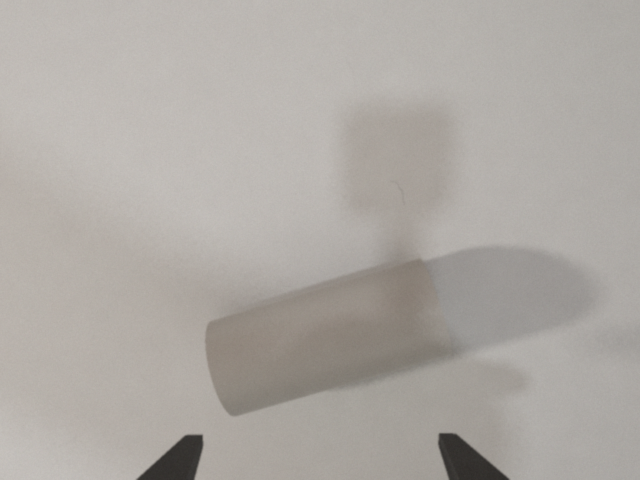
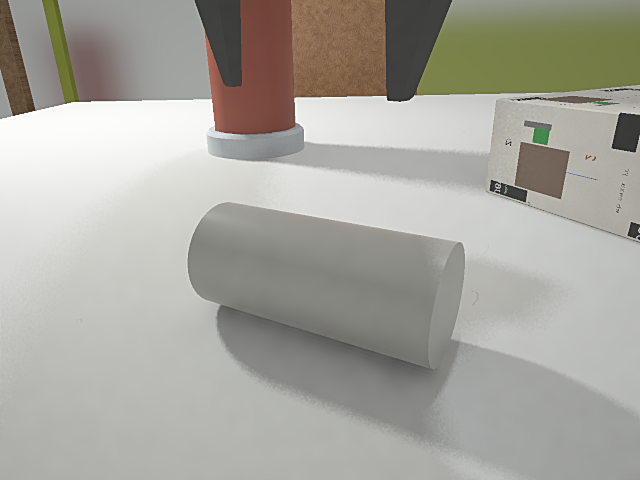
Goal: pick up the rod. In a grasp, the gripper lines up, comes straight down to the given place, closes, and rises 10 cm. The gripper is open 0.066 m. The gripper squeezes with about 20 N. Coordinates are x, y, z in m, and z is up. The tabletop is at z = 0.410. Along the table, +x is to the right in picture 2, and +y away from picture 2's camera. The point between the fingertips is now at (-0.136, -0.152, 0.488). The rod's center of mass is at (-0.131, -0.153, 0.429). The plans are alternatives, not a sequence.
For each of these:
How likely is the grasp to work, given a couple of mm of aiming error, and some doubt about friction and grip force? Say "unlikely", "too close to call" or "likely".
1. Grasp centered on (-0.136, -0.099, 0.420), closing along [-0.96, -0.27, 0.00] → unlikely
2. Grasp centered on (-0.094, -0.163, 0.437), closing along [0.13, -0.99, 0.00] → unlikely
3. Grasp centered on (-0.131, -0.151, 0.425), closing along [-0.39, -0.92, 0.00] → likely
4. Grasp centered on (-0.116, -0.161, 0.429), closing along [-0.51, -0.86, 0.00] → likely
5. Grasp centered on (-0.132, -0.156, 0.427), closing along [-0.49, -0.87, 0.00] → likely
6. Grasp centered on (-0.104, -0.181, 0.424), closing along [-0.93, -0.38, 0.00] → unlikely
